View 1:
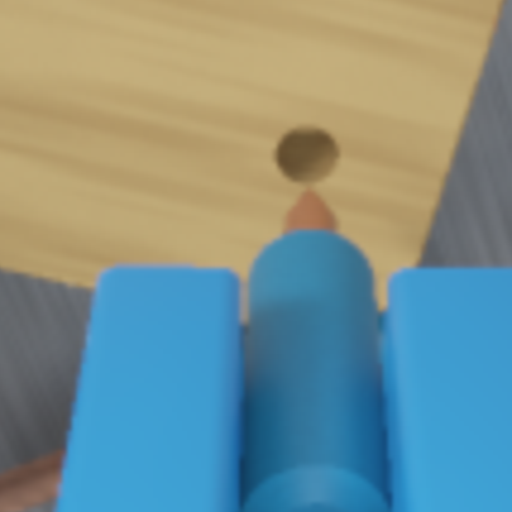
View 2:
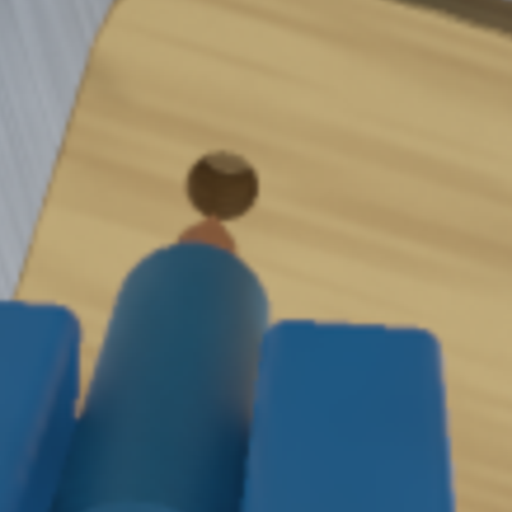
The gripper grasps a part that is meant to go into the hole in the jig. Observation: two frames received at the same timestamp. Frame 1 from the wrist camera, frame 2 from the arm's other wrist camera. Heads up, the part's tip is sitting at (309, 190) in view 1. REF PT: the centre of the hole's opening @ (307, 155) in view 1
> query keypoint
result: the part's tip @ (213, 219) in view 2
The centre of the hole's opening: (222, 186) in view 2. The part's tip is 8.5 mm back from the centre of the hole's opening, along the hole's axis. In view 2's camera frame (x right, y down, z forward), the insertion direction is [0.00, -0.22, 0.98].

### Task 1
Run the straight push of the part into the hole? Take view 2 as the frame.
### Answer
Yes. It's lined up and straight, so guide it straight in.
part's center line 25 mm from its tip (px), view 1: (311, 309)
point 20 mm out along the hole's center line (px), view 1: (308, 241)
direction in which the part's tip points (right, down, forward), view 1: [0.00, -0.51, 0.86]
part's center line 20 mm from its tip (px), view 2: (193, 312)
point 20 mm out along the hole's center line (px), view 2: (205, 271)
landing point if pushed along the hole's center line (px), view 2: (220, 185)
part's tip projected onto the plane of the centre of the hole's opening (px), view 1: (309, 156)
